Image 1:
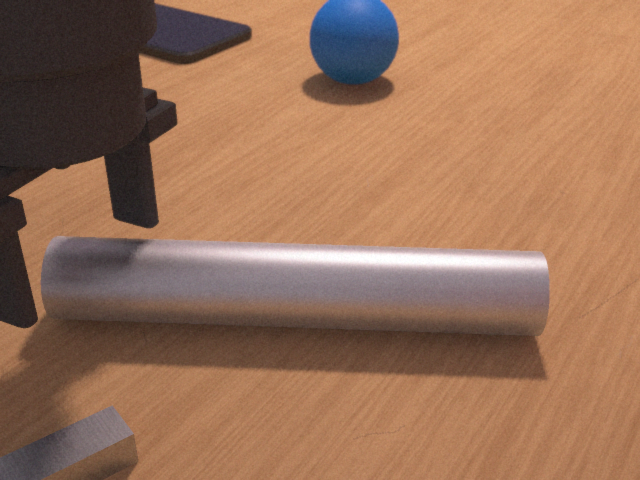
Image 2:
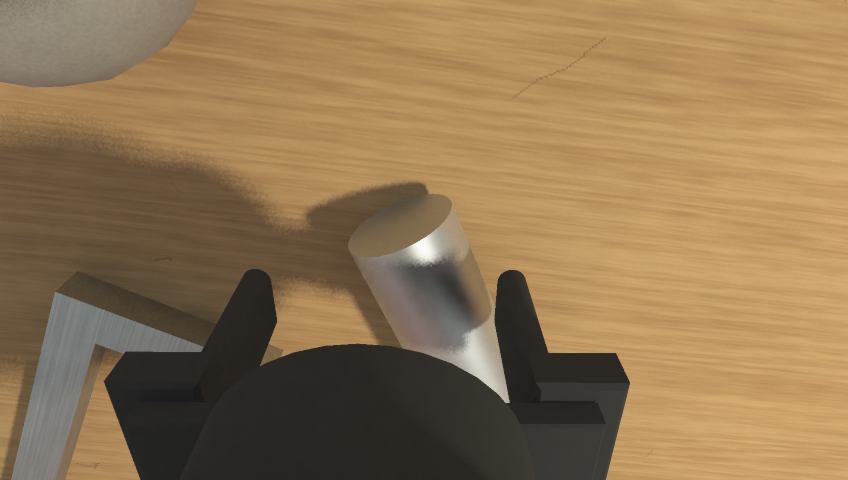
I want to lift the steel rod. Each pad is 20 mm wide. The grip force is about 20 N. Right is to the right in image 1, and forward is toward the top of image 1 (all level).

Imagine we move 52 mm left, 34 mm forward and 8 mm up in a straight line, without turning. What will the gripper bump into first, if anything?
Nothing
